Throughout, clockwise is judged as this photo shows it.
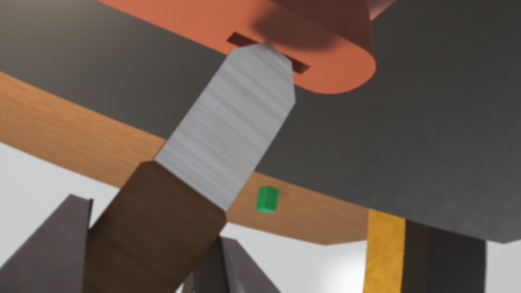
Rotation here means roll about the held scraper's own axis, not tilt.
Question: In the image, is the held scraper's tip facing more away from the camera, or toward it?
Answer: Away
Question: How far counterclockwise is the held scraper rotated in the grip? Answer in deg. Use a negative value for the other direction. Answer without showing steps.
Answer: 3
